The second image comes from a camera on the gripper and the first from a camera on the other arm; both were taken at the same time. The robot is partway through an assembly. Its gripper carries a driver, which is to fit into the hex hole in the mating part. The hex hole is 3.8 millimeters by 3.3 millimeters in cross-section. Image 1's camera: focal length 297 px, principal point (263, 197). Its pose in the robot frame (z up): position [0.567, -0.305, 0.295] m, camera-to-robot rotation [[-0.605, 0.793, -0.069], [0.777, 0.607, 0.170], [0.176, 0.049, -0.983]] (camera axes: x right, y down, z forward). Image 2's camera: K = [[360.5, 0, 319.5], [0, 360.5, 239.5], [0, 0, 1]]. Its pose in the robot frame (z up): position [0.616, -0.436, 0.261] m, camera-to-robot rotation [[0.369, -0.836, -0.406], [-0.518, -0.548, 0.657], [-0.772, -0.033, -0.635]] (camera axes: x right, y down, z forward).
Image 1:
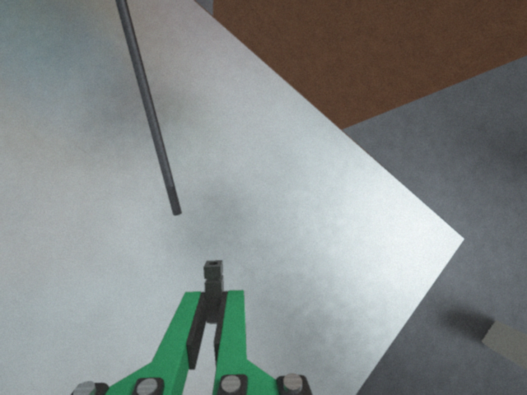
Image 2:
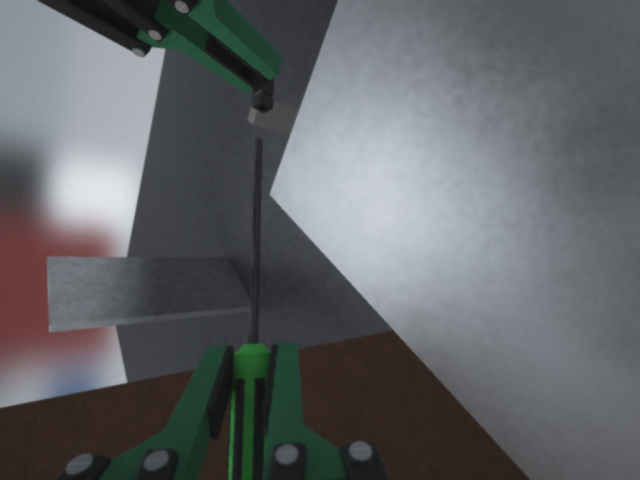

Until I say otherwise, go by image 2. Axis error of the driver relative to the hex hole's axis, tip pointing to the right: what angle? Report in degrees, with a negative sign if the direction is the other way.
-1
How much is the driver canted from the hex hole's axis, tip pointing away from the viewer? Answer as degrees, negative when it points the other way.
11
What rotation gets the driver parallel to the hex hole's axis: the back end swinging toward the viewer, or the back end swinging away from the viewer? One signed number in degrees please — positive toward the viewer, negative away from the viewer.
-11
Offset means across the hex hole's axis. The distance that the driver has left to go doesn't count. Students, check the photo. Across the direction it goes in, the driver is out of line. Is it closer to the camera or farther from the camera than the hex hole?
Closer
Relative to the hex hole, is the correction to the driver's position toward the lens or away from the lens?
Away from the lens
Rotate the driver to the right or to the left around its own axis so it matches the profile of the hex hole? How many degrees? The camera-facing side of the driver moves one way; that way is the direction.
Hard to tell from this view: somewhere between 32 degrees left and 1 degree right. I'd look again from closer, or from another side.
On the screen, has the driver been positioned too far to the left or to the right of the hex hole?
It has been positioned too far to the left.
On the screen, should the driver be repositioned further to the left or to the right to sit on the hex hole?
It should be repositioned further to the right.
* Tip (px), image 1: (177, 214)
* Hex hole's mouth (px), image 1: (213, 263)
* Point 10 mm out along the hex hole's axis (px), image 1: (212, 238)
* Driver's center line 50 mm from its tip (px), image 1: (136, 58)
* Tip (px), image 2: (258, 139)
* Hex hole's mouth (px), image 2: (262, 108)
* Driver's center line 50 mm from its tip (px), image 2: (255, 260)
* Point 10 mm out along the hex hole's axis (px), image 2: (261, 129)
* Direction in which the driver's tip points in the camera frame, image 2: [-0.04, -0.94, 0.34]
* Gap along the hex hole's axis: 21.2 mm
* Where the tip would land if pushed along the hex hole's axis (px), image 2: (260, 90)
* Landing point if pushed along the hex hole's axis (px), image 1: (181, 273)
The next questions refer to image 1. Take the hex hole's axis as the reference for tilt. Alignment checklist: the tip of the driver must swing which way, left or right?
left
